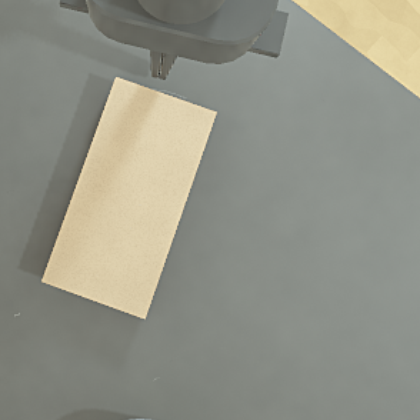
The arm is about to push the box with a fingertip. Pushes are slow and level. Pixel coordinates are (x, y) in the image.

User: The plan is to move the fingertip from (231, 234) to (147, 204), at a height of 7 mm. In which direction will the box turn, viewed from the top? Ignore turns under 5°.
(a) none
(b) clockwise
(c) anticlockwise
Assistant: a
